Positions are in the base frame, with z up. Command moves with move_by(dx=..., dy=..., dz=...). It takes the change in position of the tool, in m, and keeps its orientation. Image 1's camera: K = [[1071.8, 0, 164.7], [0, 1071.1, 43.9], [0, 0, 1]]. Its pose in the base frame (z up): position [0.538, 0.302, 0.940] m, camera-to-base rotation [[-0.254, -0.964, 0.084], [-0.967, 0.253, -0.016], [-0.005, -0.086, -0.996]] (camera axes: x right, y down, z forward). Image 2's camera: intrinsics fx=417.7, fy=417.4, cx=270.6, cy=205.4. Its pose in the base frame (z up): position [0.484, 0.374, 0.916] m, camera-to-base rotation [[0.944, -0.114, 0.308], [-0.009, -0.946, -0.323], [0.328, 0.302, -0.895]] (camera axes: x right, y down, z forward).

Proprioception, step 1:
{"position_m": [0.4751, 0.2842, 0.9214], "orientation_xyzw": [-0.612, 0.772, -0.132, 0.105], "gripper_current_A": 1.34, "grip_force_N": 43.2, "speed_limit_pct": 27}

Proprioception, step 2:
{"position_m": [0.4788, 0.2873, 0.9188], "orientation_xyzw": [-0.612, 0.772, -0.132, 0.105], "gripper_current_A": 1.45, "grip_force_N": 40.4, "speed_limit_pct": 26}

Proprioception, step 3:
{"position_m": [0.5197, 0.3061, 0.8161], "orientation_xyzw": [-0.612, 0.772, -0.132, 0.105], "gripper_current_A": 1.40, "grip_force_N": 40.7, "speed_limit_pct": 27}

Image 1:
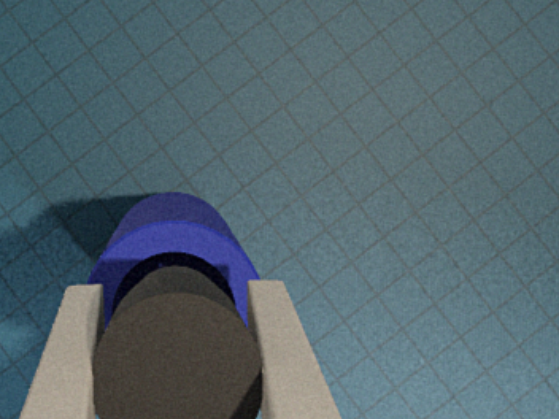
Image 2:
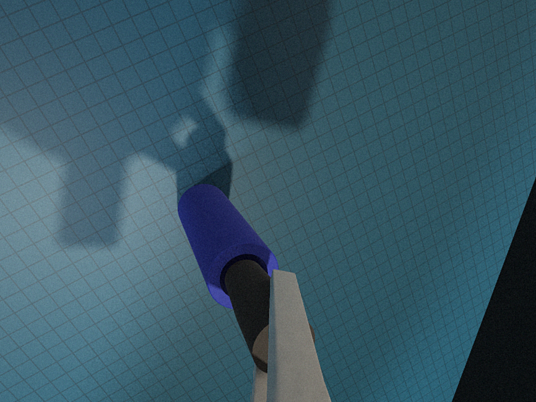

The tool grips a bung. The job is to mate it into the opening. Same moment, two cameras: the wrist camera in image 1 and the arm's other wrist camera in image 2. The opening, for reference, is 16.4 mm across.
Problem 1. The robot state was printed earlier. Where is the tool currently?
[0.5197, 0.3061, 0.8161]

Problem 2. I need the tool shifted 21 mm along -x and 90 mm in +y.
move_by(dx=-0.0210, dy=0.0900, dz=0.0000)

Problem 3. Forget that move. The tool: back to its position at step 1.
move_by(dx=-0.0446, dy=-0.0219, dz=0.1053)

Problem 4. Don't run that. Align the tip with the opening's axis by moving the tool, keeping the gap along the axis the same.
move_by(dx=0.0002, dy=0.0002, dz=0.0000)
